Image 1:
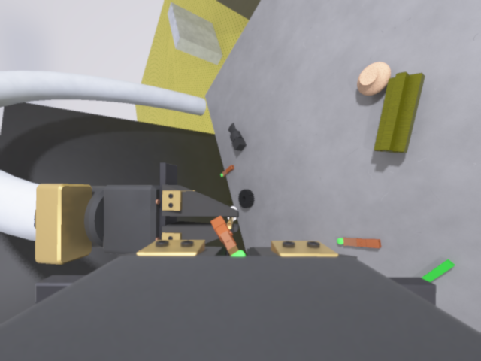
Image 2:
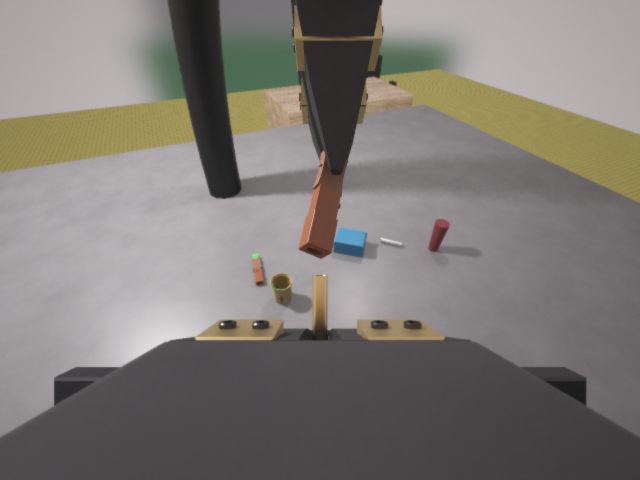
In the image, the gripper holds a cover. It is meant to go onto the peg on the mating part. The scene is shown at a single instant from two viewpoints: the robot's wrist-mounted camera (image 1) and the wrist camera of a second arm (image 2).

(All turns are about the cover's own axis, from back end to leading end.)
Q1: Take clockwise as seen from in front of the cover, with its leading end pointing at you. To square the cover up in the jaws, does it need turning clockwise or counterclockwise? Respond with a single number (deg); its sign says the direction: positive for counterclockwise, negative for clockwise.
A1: 27

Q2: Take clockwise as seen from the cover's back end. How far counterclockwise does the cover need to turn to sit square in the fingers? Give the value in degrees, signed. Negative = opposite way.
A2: -27

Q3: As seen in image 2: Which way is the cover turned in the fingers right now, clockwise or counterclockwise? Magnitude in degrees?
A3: 27° clockwise
